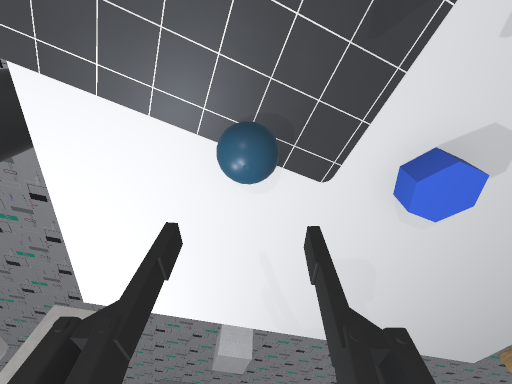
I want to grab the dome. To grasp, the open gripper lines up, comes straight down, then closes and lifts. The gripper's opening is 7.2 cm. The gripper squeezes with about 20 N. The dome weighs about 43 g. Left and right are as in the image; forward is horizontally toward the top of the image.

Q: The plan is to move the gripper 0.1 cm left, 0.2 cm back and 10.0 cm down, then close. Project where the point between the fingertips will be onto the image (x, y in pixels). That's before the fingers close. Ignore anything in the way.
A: (249, 161)

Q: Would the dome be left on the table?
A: Yes.

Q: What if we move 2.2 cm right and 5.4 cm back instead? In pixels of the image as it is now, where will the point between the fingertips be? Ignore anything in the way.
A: (276, 291)

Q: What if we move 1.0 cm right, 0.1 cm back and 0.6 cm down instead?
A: (260, 228)

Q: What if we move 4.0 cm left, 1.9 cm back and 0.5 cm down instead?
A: (182, 250)
